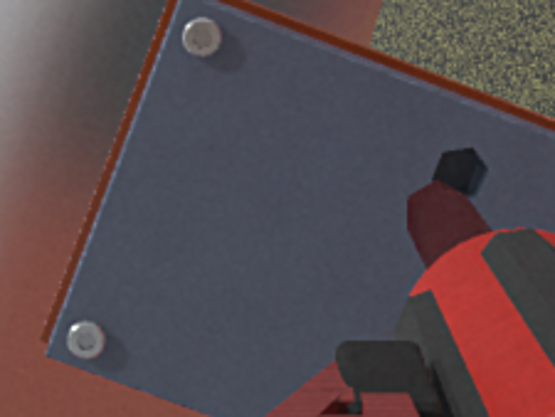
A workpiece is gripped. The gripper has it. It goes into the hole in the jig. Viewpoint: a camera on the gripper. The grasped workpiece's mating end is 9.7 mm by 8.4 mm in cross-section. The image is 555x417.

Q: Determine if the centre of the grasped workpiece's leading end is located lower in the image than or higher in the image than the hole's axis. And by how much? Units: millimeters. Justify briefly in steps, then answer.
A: Leading end at (436, 212), hole at (461, 175)
Gap along the axis ≈ 37.5 mm
Pushed straight in, it lands at (404, 168)
Its miss has a component of 6.4 px up in the image
Scale that way ≈ 5.97 px/mm
Offset = 6.4 / 5.97 = 1.1 mm
Final answer: higher, 1.1 mm
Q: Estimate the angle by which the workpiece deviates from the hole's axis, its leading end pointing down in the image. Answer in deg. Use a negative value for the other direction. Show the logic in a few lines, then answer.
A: Leading end at (436, 212)
50 mm back along its center line: (481, 288)
If it were straight, that would be at (497, 295)
The difference has a component of 7.0 px up in the image
At about 8.51 px/mm, that's 7.0 / 8.51 = 0.8 mm
Its tail end leans asin(0.8 / 50) = 1° that way, so its leading end points down in the image
Final answer: +1
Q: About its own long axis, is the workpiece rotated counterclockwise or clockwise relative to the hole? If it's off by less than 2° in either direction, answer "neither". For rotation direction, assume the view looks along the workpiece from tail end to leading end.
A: counterclockwise
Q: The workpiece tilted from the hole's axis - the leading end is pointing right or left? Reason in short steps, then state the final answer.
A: Leading end at (436, 212)
50 mm back along its center line: (481, 288)
If it were straight, that would be at (497, 295)
The difference has a component of 16.1 px left
At about 8.7 px/mm, that's 16.1 / 8.7 = 1.9 mm
Its tail end leans asin(1.9 / 50) = 2° that way, so its leading end points right
Final answer: right
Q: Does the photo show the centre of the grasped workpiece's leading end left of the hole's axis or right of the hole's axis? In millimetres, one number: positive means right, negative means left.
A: -9.4
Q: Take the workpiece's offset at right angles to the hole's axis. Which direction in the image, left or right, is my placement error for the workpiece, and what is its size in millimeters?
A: Left, 9.4 mm
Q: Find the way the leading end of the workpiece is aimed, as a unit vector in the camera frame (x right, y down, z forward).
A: [0.01, -0.17, 0.99]
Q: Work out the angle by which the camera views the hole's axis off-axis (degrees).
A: 13°
